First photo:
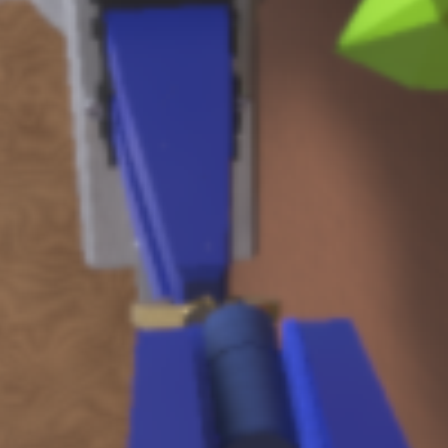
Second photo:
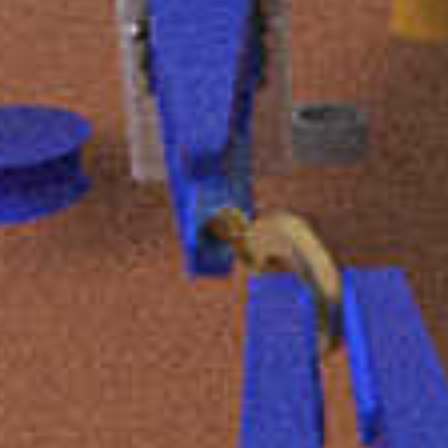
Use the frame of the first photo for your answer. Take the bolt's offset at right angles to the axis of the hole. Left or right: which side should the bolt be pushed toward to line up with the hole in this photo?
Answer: right
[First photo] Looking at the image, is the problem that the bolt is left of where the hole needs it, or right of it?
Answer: It's left of it.
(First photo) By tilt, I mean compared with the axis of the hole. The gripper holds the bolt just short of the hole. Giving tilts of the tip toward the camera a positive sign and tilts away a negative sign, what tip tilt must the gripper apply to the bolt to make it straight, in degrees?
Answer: -30.9°
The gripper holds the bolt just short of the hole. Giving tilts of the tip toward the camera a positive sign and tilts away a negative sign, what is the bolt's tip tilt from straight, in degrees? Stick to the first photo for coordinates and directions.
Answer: +30.9°
